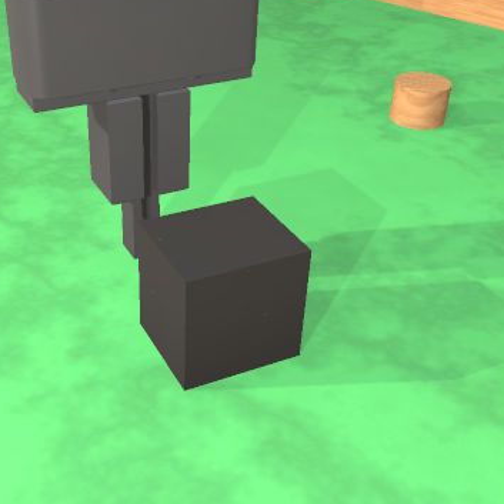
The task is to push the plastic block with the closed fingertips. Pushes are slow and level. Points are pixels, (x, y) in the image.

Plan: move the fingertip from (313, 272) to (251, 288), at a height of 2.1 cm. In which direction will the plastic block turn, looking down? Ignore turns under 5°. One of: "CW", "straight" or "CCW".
straight
